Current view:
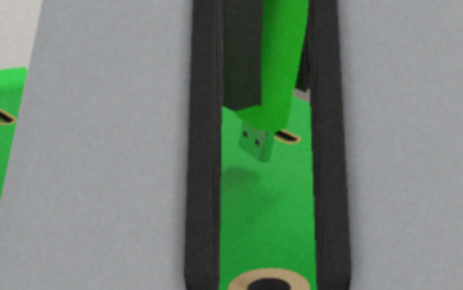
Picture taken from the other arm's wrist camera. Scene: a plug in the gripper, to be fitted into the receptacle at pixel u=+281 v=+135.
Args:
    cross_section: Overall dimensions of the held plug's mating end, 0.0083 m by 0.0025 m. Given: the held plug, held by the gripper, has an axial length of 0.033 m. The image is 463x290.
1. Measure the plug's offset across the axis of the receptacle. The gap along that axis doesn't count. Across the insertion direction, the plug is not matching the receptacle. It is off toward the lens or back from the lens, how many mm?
Toward the lens, 14.0 mm.
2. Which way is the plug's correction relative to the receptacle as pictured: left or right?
Right
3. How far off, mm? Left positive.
5.4 mm
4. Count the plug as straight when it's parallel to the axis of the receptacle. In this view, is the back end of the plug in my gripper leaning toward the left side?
No
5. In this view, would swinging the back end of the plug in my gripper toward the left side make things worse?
No
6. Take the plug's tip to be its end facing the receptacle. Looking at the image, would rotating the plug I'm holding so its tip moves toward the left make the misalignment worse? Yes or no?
Yes
